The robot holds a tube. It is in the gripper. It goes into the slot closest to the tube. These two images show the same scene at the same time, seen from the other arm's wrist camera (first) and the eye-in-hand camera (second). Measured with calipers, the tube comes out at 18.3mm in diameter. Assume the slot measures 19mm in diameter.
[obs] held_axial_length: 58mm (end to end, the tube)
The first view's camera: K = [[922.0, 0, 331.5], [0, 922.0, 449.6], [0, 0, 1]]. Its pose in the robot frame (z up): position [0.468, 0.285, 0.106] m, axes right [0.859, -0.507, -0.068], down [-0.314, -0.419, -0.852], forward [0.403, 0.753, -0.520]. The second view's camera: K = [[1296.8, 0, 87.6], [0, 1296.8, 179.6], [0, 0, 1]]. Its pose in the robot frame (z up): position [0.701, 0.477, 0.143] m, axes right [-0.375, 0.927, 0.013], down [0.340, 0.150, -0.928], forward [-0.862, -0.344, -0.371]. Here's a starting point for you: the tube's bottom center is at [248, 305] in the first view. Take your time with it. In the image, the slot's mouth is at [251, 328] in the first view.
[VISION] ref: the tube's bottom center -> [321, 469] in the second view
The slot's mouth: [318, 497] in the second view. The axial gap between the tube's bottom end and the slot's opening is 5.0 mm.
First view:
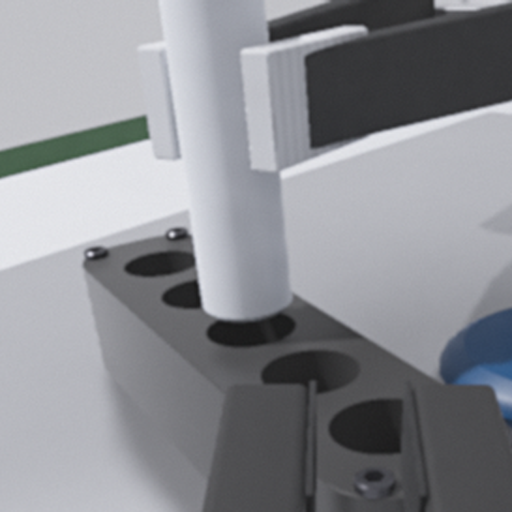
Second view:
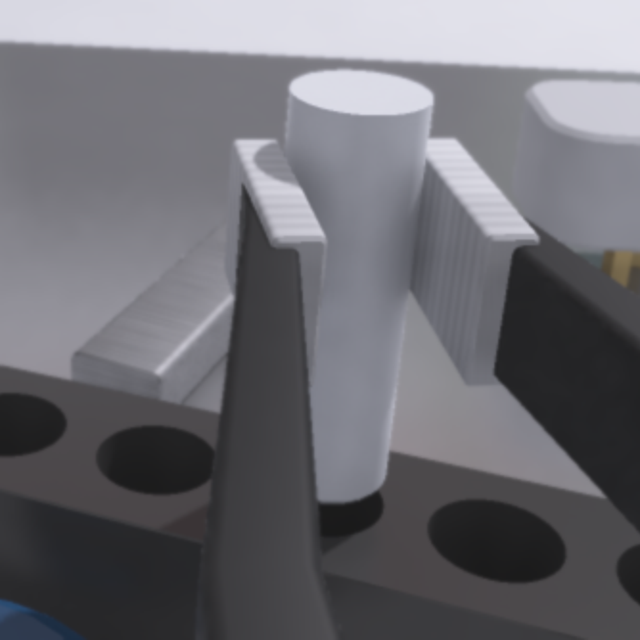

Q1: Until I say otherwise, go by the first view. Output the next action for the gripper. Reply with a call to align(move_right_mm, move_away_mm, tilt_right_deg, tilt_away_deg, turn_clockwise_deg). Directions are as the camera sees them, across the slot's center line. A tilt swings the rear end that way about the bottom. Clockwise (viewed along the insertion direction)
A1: align(-0.1, -0.1, 0, -1, 0)
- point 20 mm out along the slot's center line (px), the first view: [239, 235]
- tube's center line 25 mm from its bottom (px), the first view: [234, 183]
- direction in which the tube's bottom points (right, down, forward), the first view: [0.07, 0.86, 0.51]
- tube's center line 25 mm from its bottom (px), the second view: [337, 318]
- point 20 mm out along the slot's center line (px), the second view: [329, 379]
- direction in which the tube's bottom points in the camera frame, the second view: [-0.02, 0.92, 0.38]
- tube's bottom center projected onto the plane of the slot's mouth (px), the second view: [319, 497]
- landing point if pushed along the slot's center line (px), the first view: [251, 328]
